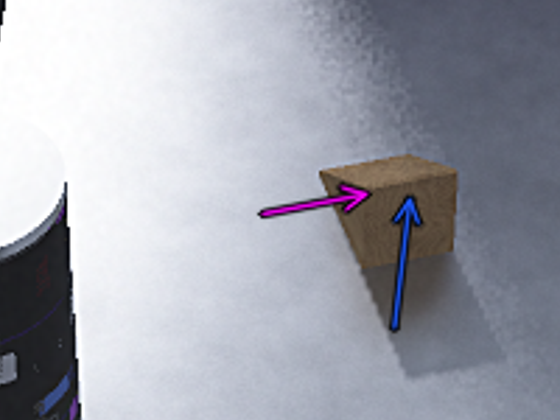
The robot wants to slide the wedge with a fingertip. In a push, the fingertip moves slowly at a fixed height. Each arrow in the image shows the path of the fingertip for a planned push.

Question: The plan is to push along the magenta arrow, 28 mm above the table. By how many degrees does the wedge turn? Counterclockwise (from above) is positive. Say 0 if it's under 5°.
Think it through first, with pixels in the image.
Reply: The push goes from (262, 213) to (365, 194).
In the image, it goes mostly right.
The center of mass is at (392, 199). Projected to the push's height, it's at (394, 167).
The push's line passes below the center of mass.
Pushing right, below the center of mass, turns it counterclockwise.
Answer: 12
